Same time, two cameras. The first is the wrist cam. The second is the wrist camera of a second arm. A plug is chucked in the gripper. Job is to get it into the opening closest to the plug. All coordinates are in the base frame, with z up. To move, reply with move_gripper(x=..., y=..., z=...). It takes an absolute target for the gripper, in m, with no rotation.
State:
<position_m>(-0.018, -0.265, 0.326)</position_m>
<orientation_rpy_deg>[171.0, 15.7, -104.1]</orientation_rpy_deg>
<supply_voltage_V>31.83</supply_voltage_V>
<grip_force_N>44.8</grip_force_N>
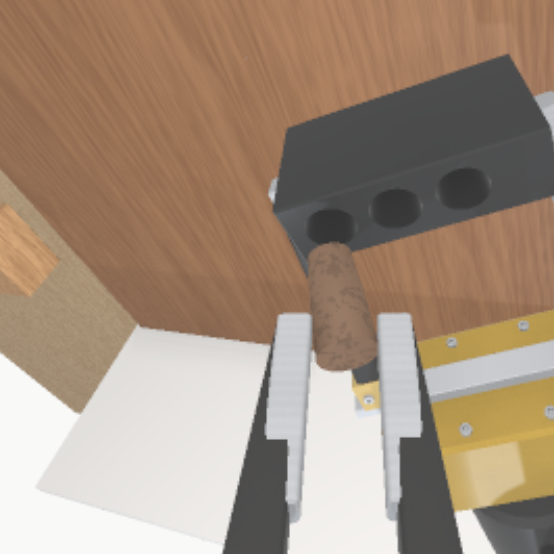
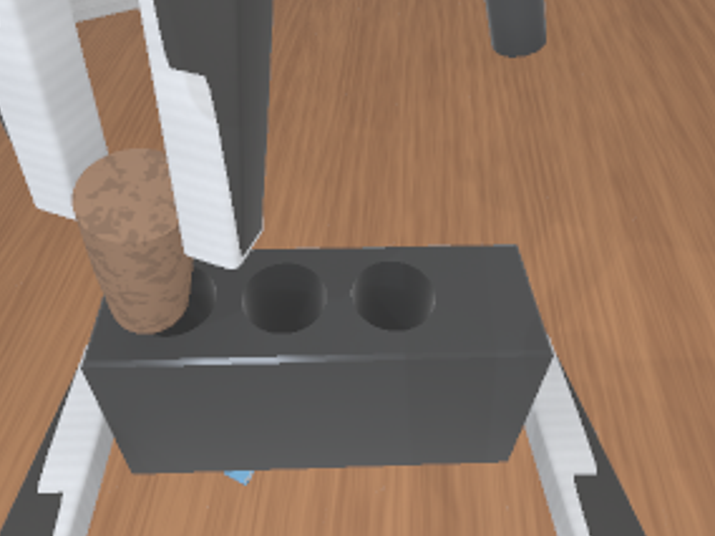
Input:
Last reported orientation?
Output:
[171.0, 15.7, -104.1]
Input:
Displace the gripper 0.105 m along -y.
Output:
move_gripper(x=-0.018, y=-0.370, z=0.326)
